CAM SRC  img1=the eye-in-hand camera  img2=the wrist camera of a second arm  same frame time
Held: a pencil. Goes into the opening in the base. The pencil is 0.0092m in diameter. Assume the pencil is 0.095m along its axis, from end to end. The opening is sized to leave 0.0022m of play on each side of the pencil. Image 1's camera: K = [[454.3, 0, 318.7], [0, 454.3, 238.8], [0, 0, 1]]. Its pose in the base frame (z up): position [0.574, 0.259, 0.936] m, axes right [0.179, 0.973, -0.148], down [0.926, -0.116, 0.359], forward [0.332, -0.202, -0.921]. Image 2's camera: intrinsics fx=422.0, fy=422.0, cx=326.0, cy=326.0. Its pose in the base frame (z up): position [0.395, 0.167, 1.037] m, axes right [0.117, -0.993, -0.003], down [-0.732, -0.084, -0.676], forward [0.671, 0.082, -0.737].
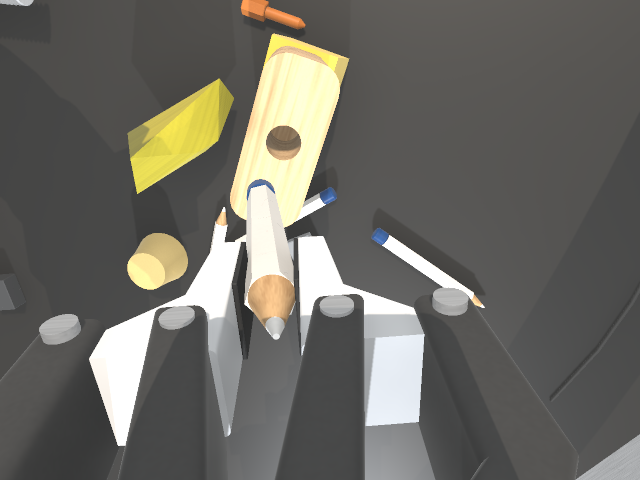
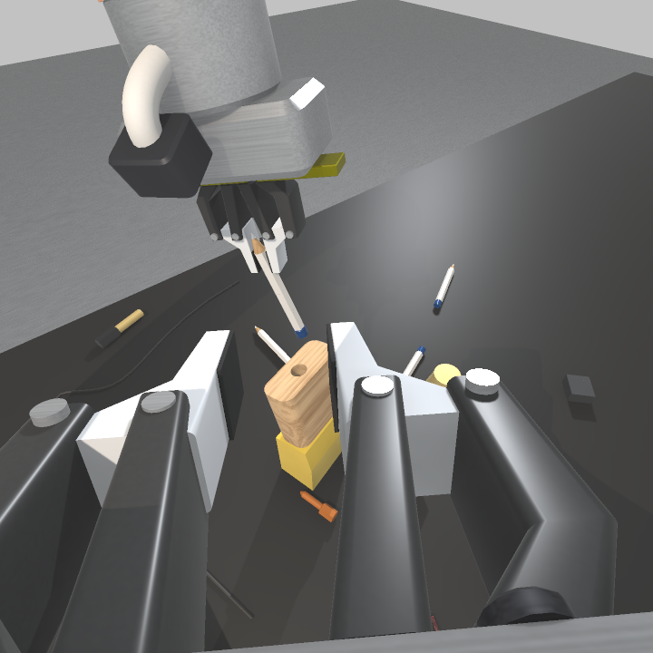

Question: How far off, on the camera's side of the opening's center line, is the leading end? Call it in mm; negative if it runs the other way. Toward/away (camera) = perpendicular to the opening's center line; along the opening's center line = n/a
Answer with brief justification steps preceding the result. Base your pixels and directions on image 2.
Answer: Image 2: leading end at [302, 334], opening at [298, 370]
Image 1: leading end at [260, 192], opening at [283, 143]
Let g be the gap along the axis, d the offset away from image 2's camera, and s the offset to the right in image 2
s ≈ 11.1 mm
In image 2 it looks 24.8 mm out along the axis: 0.72 g + 0.7 d - 0.02 s = 24.8
In image 1 it looks -6.5 mm across the axis (right is positive): 0.61 d - 0.79 s = -6.5
Solving: g = 31.1 mm, d = 3.7 mm
So: -3.7

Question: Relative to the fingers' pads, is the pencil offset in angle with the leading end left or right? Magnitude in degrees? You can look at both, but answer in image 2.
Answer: Right, 5°

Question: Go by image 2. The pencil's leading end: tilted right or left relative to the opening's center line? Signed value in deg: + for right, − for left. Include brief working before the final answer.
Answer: Leading end at [302, 334]
50 mm back along its center line: [278, 287]
If it were straight, that would be at [287, 281]
The difference has a component of 10.2 px left
At about 1.45 px/mm, that's 10.2 / 1.45 = 7.0 mm
Its back end leans asin(7.0 / 50) = 8° that way, so its leading end points right
So: 8
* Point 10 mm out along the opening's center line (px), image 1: [283, 149]
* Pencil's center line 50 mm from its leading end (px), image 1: [265, 237]
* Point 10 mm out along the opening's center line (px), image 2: [296, 361]
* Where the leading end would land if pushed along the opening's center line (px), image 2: [311, 363]
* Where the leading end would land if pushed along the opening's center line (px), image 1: [265, 166]

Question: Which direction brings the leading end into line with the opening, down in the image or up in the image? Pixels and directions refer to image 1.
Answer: Up

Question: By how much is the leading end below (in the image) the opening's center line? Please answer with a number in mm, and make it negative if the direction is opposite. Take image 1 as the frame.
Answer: 9.1
